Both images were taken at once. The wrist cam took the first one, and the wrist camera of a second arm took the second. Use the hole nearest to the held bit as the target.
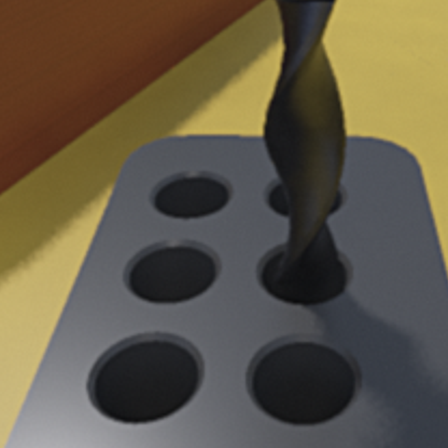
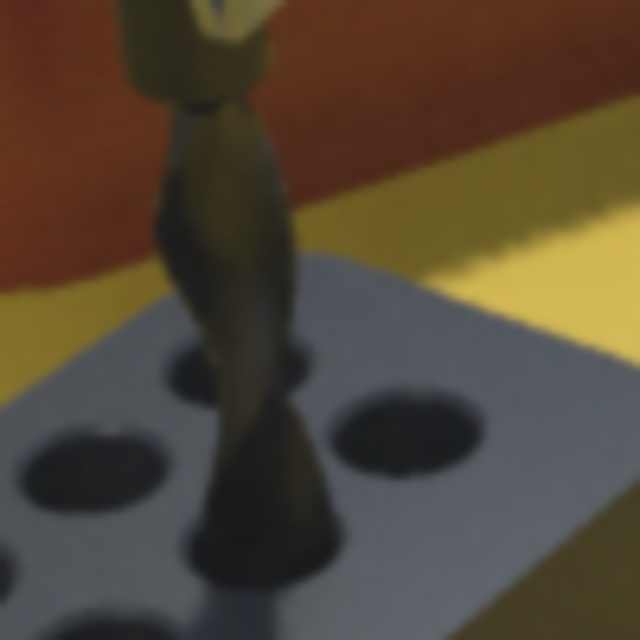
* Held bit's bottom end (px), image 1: x=307, y=266
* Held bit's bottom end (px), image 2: x=270, y=535
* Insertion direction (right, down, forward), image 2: [0.07, 0.80, 0.59]
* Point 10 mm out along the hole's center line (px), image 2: x=252, y=446
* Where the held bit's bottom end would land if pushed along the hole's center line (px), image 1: x=307, y=268
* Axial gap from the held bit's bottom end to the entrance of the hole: 0.4 mm
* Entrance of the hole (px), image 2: x=262, y=540
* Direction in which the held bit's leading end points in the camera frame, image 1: [0.02, 0.88, 0.47]
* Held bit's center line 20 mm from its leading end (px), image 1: x=305, y=157
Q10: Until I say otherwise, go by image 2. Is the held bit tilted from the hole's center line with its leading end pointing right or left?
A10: Right
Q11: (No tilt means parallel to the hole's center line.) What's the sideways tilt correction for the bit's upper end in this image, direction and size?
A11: Right, 2°
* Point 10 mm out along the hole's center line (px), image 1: x=304, y=217
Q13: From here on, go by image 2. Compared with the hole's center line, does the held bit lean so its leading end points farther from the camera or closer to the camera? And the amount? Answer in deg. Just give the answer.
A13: 1 deg farther
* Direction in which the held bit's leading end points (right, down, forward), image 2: [0.11, 0.79, 0.60]
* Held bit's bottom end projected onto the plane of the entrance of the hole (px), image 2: x=270, y=538
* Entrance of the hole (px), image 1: x=304, y=270
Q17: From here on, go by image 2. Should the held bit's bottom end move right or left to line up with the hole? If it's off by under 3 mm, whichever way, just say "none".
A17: none
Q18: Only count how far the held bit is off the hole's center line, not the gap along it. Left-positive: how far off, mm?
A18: -0.7 mm
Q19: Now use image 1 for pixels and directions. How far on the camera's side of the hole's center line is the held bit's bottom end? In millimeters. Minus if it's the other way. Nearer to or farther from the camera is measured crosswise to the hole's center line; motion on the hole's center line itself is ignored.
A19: -0.6
